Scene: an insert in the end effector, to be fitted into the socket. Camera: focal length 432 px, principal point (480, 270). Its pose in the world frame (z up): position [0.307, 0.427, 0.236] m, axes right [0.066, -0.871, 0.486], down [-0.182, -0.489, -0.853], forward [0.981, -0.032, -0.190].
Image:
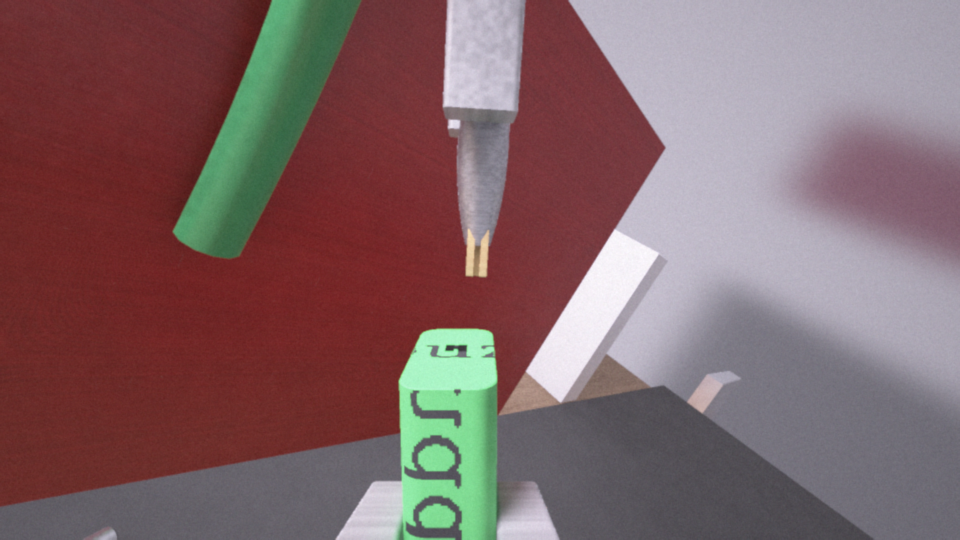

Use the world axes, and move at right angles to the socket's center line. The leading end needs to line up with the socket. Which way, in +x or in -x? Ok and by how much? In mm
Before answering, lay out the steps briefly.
Move right ≈ -4.0 mm, along [0.10, -0.87, 0.48]
Move away from the camera ≈ 1.3 mm, along [0.99, 0.06, -0.09]
x: -4.0 × 0.1 + 1.3 × 0.99 = 0.9 mm
Answer: +x, 0.9 mm

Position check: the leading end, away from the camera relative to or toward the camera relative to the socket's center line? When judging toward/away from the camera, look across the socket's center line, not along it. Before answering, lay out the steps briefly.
Leading end at (475, 275), socket at (456, 347)
Gap along the axis ≈ 15.1 mm
Pushed straight in, it lands at (475, 349)
Its miss has a component of 2.1 px toward the camera
Scale that way ≈ 1.56 px/mm
Offset = 2.1 / 1.56 = 1.3 mm
Answer: toward

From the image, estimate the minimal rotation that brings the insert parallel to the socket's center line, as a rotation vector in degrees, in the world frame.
[-3, -2, 1]

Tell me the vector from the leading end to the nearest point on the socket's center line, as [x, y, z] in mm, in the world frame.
[0.9, 3.6, -2.0]

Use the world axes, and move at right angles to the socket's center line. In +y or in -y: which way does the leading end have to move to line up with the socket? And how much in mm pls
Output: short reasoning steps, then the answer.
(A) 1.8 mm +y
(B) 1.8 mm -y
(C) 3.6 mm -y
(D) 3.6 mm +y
Move right ≈ -4.0 mm, along [0.10, -0.87, 0.48]
Move away from the camera ≈ 1.3 mm, along [0.99, 0.06, -0.09]
y: -4.0 × -0.87 + 1.3 × 0.06 = 3.6 mm
Answer: D
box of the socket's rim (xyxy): [444, 344, 467, 351]
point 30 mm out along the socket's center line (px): (455, 198)
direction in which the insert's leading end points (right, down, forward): [-0.06, 0.99, 0.10]
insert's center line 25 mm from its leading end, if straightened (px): (475, 144)
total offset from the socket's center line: 4.2 mm
